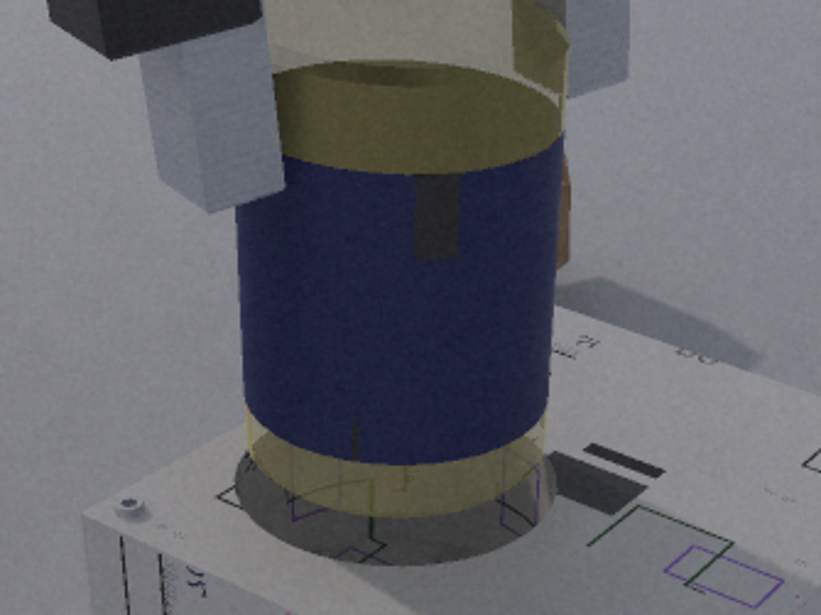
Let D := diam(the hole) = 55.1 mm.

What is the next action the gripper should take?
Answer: It's lined up and straight, so push it straight in.
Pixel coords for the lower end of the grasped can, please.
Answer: [396, 445]
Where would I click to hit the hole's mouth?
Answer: [397, 477]
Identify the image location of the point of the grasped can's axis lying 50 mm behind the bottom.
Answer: [399, 163]
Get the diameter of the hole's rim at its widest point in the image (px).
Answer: 321 px
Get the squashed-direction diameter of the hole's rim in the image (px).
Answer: 166 px
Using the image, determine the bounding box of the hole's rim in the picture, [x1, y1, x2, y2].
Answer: [235, 400, 556, 566]
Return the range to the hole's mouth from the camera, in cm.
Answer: 30.8 cm
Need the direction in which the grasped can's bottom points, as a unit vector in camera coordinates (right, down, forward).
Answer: [-0.07, 0.83, 0.56]
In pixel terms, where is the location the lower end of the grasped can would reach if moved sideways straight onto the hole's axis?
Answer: [397, 445]
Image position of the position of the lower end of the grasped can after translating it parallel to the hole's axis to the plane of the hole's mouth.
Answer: [396, 477]
